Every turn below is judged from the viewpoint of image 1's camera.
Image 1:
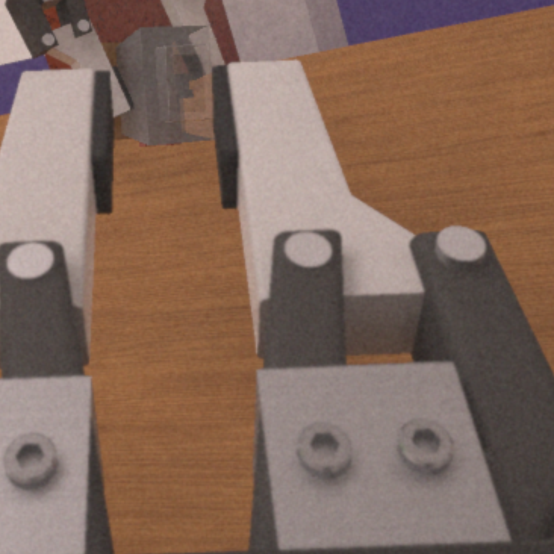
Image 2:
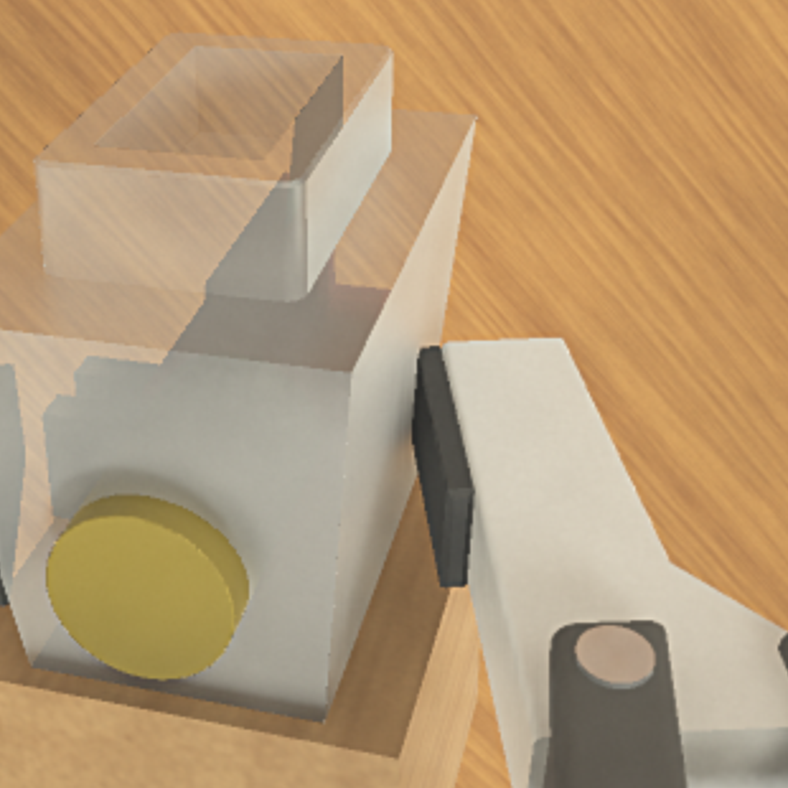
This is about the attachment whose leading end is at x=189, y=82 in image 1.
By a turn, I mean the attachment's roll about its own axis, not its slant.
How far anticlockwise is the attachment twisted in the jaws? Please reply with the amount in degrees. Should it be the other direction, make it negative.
-19
